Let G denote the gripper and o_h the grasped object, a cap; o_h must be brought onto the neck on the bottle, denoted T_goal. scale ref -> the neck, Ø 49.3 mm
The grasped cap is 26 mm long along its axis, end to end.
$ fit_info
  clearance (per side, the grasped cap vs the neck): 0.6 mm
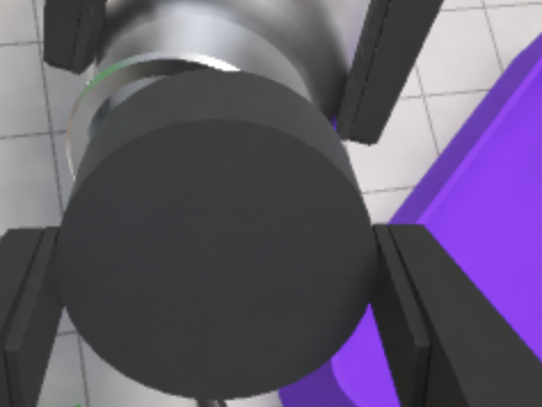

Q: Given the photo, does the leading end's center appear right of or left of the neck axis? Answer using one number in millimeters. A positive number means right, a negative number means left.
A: 8.5
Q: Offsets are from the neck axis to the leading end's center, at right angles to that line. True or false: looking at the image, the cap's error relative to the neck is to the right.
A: True
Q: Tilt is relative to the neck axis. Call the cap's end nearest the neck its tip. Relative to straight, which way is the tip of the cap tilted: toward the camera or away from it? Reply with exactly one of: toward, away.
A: away
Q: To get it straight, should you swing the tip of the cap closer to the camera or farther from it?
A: closer
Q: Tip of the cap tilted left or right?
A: Left
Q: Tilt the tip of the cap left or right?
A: Right
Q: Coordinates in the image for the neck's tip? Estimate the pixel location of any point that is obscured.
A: (182, 166)
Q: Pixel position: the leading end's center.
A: (215, 202)
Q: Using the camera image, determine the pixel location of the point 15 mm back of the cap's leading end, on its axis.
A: (216, 238)
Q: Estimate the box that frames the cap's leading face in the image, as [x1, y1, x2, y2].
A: [77, 68, 354, 320]
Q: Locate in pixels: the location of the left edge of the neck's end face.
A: (71, 124)
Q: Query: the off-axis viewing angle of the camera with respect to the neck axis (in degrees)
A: 36
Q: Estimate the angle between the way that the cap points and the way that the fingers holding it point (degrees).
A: 0
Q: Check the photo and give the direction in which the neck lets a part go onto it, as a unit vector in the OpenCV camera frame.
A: [0.20, -0.57, 0.80]
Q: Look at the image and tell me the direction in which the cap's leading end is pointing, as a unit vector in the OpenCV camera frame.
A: [0.00, -0.43, 0.90]
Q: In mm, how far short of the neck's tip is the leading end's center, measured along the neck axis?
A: 9.0 mm
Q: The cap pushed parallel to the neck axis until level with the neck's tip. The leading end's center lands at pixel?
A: (224, 176)
